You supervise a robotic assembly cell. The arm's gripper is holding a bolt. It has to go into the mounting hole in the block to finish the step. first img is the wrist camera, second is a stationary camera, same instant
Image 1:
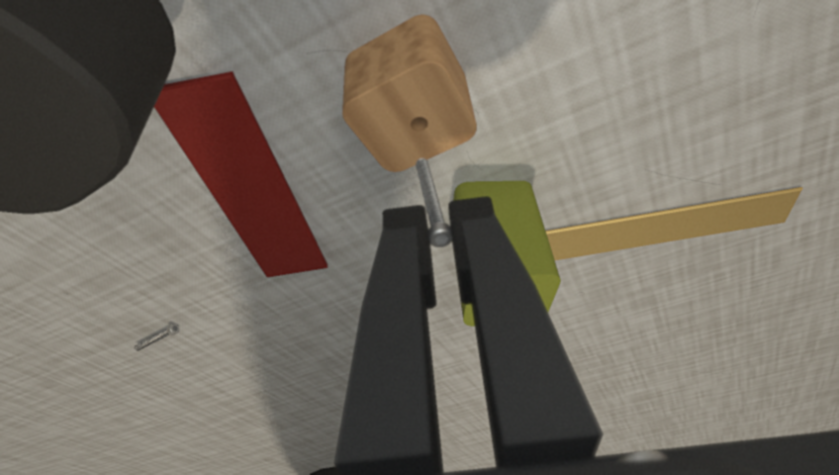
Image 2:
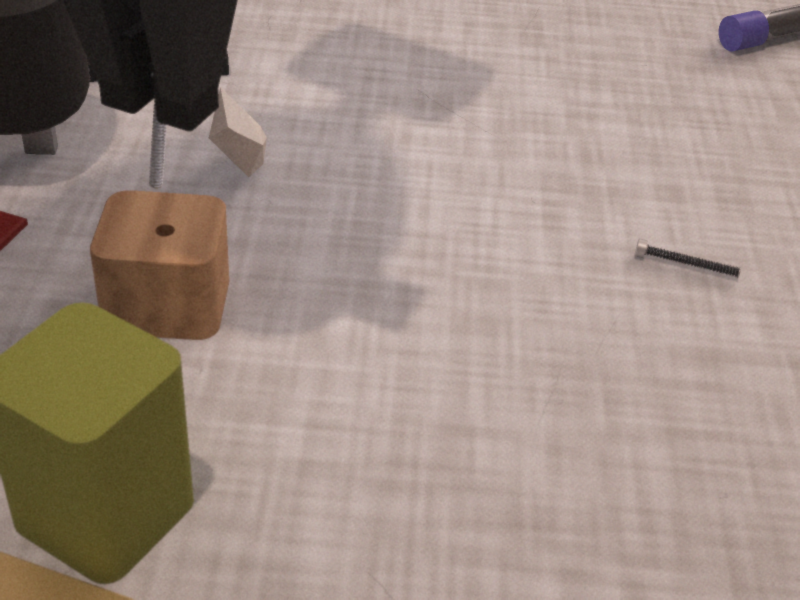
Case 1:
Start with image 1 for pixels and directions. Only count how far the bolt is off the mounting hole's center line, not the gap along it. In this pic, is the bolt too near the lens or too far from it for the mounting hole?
Too far
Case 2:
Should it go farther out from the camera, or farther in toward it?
Farther in toward the camera, 1.2 mm.
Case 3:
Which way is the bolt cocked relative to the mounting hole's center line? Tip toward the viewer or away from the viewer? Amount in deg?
6 degrees away
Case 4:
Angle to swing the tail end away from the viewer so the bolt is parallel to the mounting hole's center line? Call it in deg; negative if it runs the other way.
6
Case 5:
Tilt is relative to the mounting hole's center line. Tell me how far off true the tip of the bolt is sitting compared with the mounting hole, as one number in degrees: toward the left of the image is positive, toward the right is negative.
5°
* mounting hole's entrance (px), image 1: (419, 124)
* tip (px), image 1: (421, 163)
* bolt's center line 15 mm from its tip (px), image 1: (432, 203)
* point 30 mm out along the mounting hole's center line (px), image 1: (429, 213)
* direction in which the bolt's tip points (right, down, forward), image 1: [-0.14, -0.66, 0.74]
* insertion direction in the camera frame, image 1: [-0.07, -0.75, 0.66]
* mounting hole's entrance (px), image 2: (165, 230)
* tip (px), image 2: (155, 184)
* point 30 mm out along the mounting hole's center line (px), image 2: (154, 114)
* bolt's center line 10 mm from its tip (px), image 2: (158, 144)
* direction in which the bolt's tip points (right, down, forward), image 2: [-0.18, 0.77, 0.61]
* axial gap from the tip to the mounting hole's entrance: 13.0 mm
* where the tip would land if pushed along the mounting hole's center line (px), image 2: (160, 232)
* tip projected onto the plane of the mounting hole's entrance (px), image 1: (418, 128)
